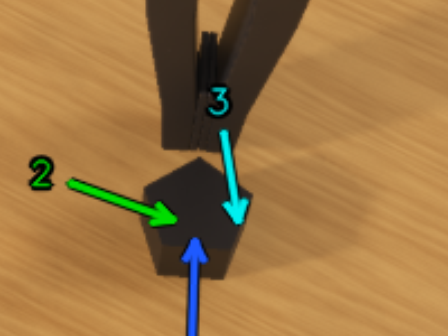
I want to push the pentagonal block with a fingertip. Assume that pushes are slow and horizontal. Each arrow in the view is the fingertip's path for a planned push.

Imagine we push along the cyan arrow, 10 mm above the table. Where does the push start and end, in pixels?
From (223, 132) to (238, 220)

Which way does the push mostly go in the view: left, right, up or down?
down

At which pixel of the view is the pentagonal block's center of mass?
(194, 222)

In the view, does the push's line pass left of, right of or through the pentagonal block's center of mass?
Right of it

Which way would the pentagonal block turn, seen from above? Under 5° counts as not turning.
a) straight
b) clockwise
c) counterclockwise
b
